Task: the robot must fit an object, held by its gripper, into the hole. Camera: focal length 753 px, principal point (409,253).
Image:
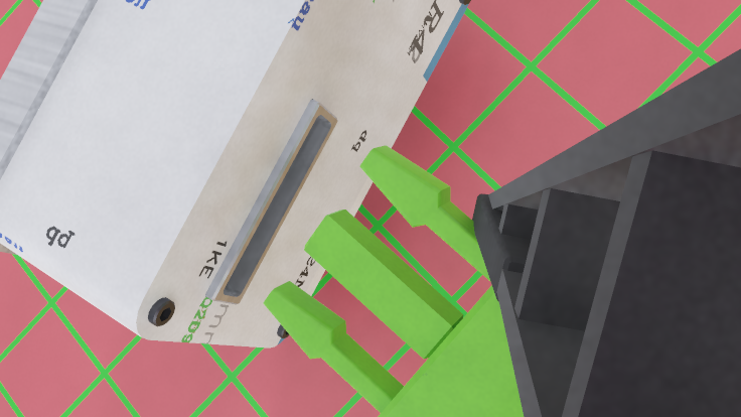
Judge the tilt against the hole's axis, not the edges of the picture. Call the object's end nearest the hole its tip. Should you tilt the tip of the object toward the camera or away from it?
away
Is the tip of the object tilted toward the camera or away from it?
toward
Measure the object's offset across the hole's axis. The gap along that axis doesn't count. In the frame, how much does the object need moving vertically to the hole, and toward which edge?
0.7 mm, toward the bottom edge
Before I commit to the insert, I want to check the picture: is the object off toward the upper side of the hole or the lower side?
It's off toward the upper side in the picture.
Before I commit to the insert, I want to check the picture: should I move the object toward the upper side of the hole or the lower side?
Move it toward the lower side in the picture.
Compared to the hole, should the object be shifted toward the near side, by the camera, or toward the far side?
Toward the far side, 15.8 mm.
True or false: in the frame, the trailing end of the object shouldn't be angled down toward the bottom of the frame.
True
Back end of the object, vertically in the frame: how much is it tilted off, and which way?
13°, down
